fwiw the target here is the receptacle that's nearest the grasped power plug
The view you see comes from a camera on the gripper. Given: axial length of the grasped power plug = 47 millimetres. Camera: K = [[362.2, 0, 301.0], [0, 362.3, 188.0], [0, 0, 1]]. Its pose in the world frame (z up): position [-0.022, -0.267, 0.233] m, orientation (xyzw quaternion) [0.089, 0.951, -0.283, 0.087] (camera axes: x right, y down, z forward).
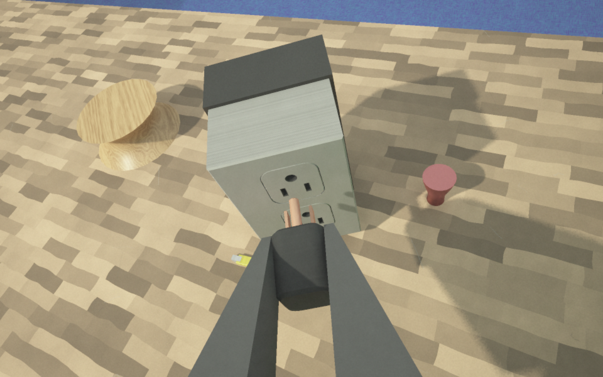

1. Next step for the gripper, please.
It's lined up and straight, so guide it straight in.
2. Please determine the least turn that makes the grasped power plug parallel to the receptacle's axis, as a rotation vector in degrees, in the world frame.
[0, 0, 0]
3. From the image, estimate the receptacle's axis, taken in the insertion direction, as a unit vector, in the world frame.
[0.00, -1.00, 0.00]
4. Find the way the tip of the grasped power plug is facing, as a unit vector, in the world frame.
[0.00, -1.00, 0.00]
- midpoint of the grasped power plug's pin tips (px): (296, 205)
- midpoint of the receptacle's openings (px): (293, 184)
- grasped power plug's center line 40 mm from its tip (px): (307, 284)
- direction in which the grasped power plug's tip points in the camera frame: [-0.12, -0.82, 0.55]
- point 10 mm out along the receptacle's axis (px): (295, 201)
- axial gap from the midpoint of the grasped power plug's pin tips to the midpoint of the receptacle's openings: 12.8 mm
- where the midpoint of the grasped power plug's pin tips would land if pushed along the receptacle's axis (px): (293, 184)
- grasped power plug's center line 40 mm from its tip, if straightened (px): (307, 284)
